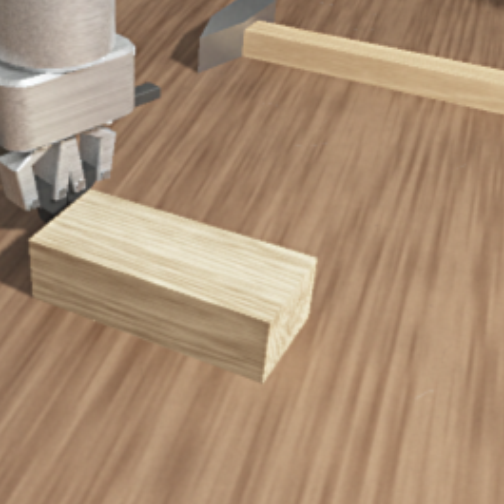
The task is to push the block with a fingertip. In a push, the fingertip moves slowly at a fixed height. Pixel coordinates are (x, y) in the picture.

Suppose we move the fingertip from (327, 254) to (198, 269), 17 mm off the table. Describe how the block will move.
It slides, and turns clockwise by about 20° (seen from above).
